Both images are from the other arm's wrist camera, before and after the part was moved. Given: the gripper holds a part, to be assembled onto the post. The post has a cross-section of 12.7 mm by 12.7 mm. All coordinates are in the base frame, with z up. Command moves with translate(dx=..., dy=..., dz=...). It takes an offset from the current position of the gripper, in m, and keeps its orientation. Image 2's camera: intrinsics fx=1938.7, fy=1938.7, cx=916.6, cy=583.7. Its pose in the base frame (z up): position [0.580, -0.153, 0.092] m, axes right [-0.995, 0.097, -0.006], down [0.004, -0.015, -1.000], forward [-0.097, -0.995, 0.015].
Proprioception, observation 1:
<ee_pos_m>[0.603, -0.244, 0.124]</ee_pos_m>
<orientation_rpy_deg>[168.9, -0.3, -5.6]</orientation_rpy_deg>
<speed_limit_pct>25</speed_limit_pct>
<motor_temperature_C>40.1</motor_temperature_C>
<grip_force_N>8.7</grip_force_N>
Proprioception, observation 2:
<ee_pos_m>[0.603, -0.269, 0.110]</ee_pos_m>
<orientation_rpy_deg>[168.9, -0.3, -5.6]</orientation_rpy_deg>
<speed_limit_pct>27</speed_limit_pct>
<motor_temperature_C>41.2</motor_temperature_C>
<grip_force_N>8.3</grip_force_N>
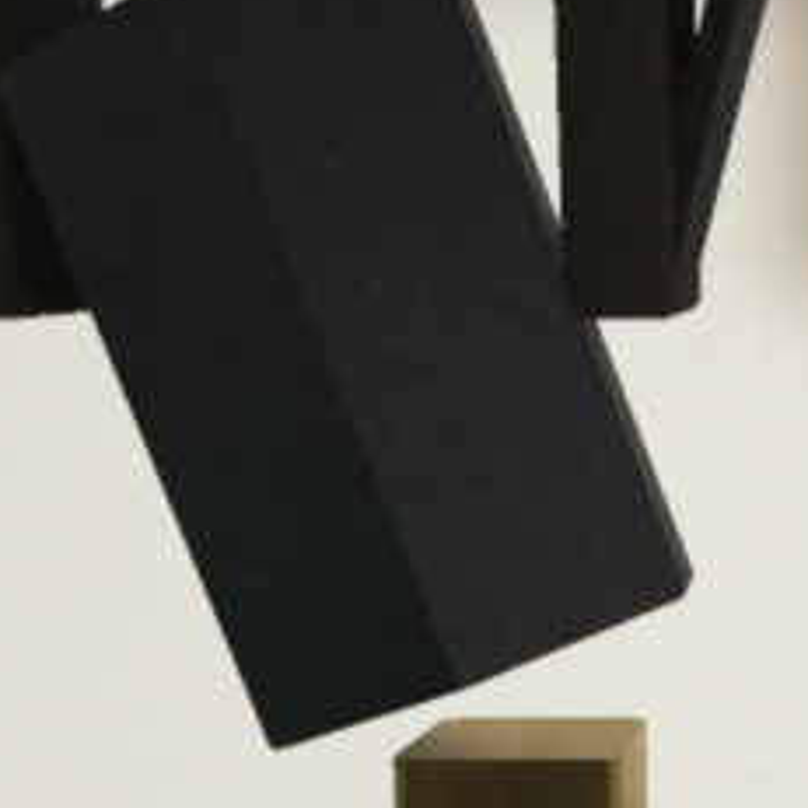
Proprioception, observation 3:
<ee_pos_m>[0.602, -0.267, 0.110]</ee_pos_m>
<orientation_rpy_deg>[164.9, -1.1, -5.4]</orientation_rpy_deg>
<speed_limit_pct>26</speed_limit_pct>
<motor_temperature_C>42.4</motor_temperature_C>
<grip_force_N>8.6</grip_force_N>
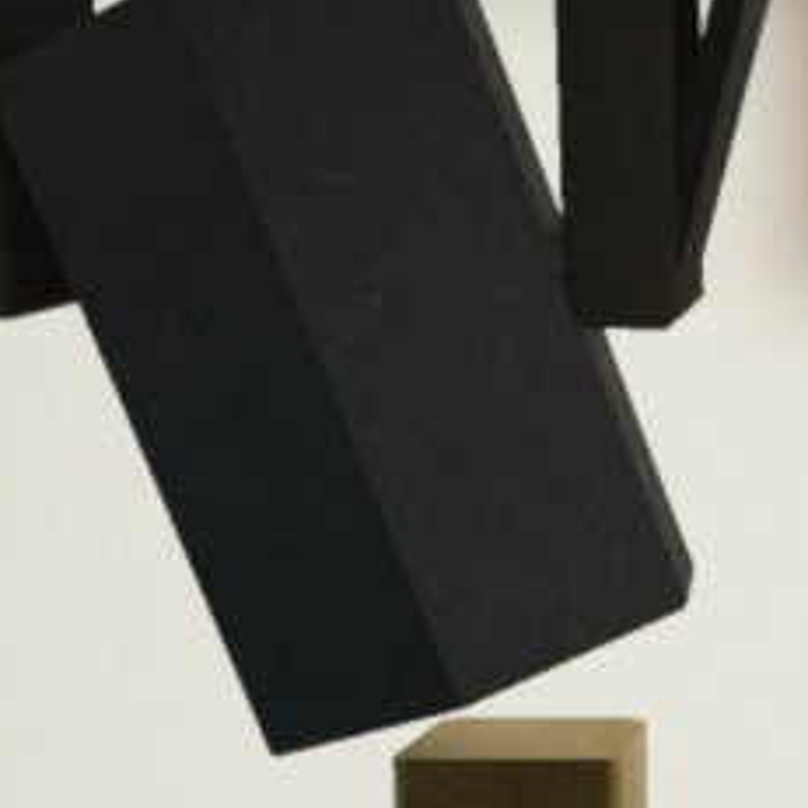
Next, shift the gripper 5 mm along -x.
translate(dx=-0.005, dy=0.000, dz=0.000)
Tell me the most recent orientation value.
[164.9, -1.1, -5.4]
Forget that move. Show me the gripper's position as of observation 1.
[0.603, -0.244, 0.124]
